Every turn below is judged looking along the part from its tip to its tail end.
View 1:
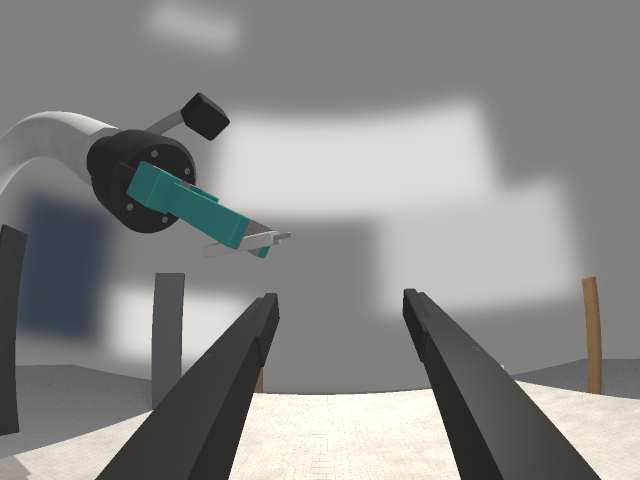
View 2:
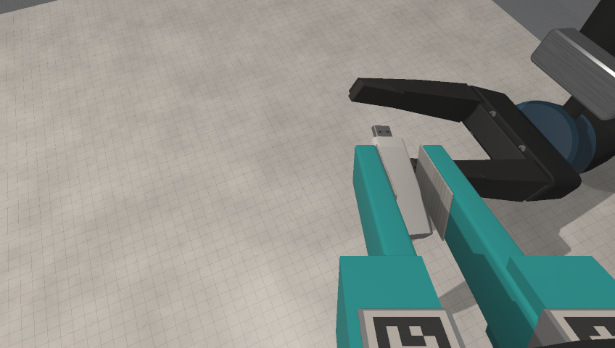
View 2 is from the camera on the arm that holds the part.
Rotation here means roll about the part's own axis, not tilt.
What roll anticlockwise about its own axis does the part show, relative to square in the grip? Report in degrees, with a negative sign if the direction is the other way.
+19
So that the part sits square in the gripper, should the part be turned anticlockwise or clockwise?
clockwise
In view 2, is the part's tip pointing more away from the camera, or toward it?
away
